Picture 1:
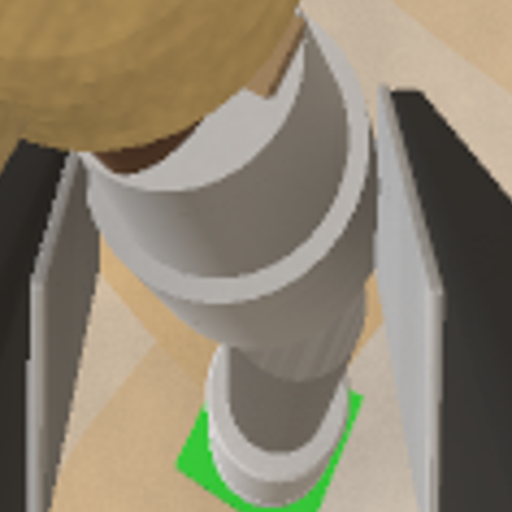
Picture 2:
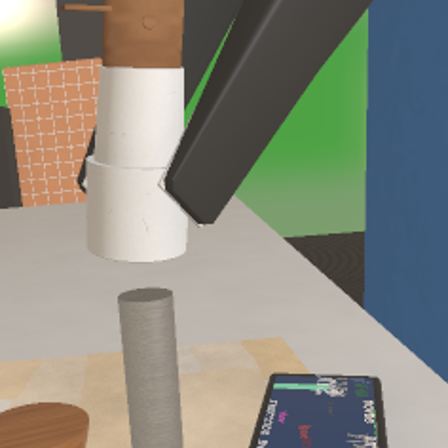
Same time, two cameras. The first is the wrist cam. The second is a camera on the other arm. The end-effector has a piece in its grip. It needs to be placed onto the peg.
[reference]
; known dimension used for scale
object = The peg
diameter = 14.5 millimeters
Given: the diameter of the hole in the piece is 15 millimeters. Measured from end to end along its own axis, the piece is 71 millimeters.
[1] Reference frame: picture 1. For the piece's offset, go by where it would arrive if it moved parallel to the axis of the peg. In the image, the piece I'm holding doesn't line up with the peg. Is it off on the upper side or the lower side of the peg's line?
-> upper

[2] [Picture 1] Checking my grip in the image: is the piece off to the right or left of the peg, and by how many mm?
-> Left, 3.9 mm

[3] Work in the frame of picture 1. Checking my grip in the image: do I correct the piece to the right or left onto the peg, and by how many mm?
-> Right, 3.9 mm

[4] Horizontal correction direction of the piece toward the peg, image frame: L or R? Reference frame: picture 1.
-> R

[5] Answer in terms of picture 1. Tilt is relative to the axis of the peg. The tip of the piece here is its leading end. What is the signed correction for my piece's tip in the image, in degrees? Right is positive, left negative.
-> -9°
